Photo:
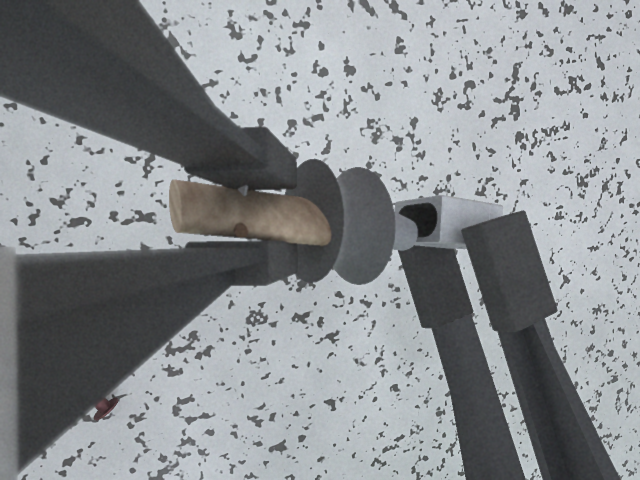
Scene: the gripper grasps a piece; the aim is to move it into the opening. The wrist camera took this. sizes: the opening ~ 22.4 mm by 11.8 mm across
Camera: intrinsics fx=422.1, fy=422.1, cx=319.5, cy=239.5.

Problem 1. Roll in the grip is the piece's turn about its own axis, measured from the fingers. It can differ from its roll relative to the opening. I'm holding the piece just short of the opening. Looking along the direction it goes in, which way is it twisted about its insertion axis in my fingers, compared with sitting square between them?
Clockwise

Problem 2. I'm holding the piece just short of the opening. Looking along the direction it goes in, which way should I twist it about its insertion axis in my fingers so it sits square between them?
Counterclockwise

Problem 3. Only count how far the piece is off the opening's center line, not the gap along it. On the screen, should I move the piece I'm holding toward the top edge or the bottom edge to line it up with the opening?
top

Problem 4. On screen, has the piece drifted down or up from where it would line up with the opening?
Down

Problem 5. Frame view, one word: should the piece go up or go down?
up

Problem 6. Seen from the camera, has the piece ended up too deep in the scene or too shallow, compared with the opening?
Too deep

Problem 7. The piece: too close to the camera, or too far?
Too far

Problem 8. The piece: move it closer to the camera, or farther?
Closer

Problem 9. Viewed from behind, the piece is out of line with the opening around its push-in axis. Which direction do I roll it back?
Counterclockwise

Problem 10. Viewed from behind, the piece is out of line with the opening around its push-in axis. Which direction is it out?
Clockwise
